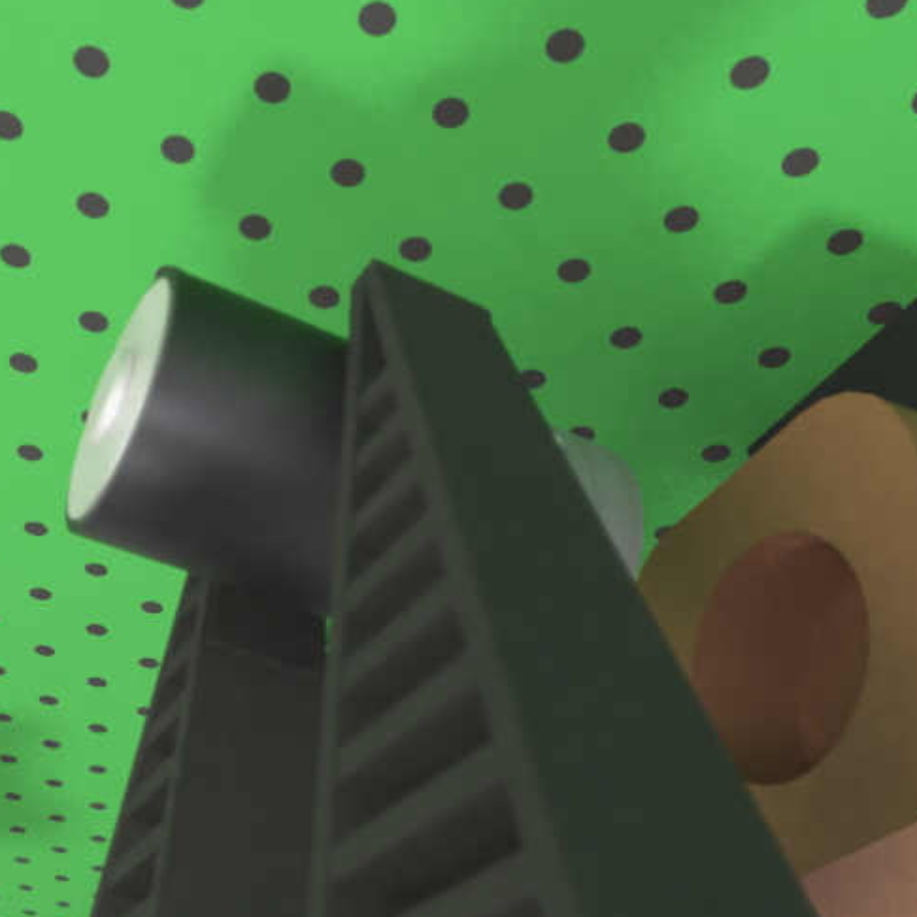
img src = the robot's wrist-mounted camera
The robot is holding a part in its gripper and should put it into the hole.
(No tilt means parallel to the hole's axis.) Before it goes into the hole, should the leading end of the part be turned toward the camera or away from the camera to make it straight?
toward
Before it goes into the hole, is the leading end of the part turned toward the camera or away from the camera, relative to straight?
away
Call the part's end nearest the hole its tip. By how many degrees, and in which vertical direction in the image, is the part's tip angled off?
3° down
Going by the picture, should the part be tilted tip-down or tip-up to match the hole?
tip-up
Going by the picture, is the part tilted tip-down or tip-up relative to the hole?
tip-down
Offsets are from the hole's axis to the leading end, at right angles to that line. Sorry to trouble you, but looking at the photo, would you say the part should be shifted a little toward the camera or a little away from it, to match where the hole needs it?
toward
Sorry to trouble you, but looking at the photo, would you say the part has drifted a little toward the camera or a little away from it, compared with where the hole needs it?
away
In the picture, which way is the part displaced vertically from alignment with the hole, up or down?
Up
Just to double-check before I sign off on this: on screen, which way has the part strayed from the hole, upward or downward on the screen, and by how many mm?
Upward, 3 mm
